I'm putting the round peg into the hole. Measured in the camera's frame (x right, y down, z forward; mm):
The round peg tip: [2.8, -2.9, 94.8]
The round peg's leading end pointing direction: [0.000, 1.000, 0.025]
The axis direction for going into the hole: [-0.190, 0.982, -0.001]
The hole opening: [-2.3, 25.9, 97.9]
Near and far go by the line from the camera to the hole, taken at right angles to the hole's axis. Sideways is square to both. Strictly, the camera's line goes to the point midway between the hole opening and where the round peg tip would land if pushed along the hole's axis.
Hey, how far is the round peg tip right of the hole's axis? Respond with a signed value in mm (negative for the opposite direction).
-0.4
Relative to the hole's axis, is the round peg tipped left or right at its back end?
Left
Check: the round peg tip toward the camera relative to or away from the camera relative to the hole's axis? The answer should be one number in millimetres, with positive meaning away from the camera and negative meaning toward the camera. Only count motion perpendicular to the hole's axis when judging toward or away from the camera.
-3.2
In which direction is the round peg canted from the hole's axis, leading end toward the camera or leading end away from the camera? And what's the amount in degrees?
Away, 2°
